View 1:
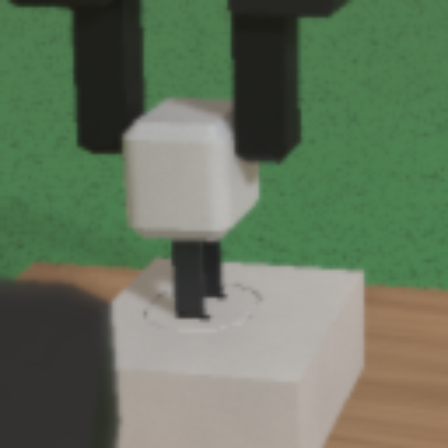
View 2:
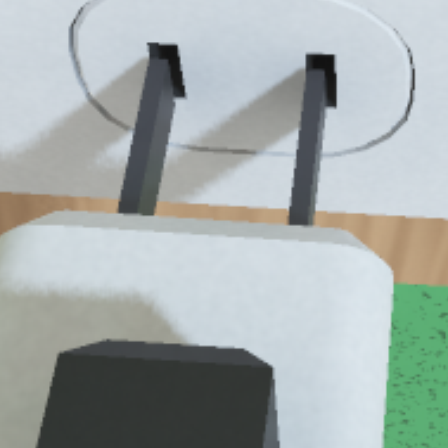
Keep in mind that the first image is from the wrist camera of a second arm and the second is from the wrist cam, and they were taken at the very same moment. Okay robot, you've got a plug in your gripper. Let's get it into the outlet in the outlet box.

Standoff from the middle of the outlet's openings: 0.0002 m
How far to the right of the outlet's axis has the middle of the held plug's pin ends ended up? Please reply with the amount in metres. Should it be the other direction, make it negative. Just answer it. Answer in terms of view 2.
-0.0002
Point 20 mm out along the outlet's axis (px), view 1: (200, 216)
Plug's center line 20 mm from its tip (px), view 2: (206, 298)
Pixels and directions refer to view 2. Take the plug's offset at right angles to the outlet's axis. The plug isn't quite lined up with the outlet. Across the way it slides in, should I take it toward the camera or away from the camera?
toward
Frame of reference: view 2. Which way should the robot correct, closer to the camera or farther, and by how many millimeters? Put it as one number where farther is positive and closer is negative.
-0.8 mm
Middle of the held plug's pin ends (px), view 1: (199, 304)
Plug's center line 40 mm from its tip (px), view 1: (190, 123)
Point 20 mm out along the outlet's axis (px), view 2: (210, 288)
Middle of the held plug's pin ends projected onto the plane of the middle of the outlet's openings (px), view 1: (199, 305)
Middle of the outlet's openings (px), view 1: (202, 306)
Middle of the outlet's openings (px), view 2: (244, 76)
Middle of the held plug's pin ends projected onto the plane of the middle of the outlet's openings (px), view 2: (240, 81)
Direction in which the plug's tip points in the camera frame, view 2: [0.03, -0.81, 0.58]
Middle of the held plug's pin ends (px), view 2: (240, 83)
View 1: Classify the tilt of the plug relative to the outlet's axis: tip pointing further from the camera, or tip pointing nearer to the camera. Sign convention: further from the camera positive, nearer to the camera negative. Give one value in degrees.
0
